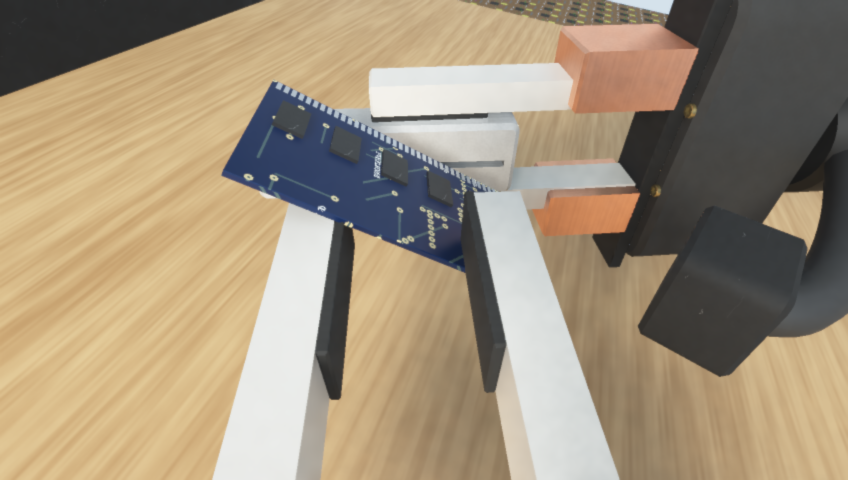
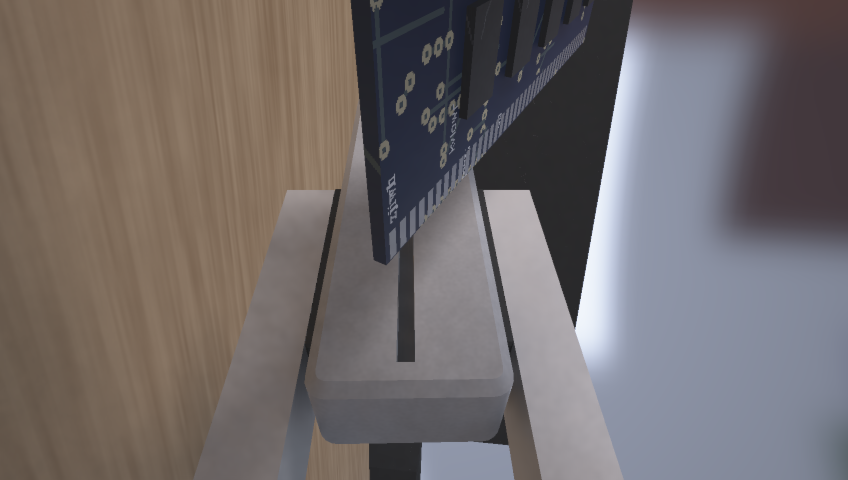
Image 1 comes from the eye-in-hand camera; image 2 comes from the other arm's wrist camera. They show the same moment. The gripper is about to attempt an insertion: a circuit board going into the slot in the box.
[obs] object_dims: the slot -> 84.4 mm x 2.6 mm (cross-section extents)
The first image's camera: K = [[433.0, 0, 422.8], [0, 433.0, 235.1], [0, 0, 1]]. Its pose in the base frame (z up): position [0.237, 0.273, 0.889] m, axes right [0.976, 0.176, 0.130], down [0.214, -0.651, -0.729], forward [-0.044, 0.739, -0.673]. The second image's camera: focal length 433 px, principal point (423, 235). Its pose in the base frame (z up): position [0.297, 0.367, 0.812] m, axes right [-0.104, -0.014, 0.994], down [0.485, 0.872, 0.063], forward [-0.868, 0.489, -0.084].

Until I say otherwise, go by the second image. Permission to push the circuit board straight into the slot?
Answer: No. Roll the circuit board 31° counterclockwise, as seen from its rear end. Shift the circuit board 20 mm left and 5 mm away from the camera. Then push it straight in.
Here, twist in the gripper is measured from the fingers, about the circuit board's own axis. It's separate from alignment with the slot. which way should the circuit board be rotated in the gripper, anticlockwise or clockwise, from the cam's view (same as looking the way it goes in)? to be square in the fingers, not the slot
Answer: anticlockwise
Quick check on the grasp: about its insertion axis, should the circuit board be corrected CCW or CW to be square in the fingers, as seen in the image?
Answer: CCW
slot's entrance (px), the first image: (388, 166)
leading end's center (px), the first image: (410, 149)
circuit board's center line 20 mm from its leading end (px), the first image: (411, 188)
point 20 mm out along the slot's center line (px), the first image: (387, 199)
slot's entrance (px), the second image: (406, 184)
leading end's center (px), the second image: (517, 110)
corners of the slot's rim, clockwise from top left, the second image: (402, 99), (411, 99), (415, 355), (396, 355)
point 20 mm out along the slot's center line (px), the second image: (405, 94)
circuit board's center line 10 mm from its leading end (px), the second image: (528, 49)
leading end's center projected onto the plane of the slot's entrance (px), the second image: (500, 207)
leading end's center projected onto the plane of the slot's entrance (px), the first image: (408, 118)
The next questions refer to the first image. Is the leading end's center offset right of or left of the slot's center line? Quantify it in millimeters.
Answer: 7 mm right
